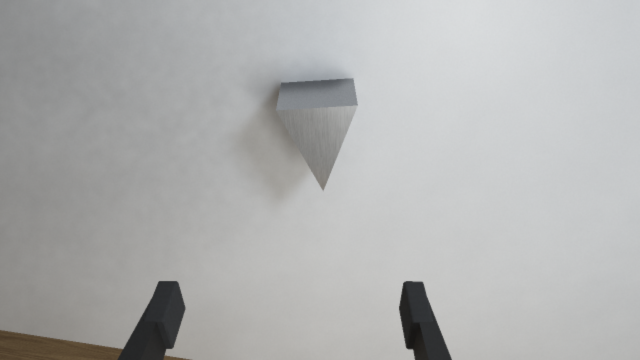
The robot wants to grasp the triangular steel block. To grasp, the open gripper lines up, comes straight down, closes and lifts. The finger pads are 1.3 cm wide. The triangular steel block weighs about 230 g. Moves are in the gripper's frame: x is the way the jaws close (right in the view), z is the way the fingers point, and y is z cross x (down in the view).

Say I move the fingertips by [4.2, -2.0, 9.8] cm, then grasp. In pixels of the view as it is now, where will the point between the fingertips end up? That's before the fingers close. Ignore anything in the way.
[380, 120]

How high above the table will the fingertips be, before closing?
1.3 cm

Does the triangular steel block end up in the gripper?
No

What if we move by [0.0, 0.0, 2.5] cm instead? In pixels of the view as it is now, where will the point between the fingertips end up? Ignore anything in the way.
[294, 246]

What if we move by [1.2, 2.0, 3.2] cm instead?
[324, 266]
